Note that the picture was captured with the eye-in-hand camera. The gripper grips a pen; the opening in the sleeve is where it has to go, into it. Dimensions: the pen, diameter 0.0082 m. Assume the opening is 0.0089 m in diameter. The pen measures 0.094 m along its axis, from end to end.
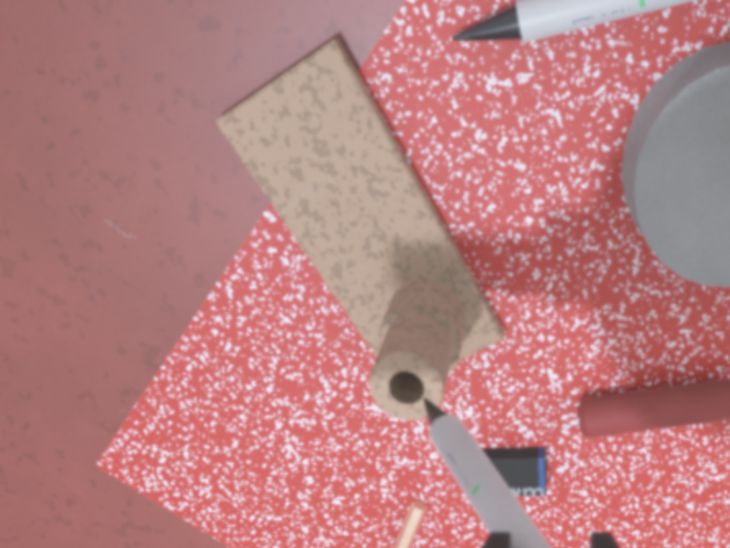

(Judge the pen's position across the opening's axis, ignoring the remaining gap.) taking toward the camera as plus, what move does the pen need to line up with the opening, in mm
-3.2 mm
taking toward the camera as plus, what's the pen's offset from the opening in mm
+3.2 mm
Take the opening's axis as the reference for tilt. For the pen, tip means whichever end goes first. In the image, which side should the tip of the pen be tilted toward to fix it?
Right
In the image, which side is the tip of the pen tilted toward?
Left
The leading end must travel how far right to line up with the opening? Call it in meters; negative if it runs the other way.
-0.0049
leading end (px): (424,399)
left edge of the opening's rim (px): (388,382)
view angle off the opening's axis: 28°
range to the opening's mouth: 20.8 cm
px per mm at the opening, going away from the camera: 3.7
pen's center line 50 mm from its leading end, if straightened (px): (393,521)
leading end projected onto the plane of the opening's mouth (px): (429,383)
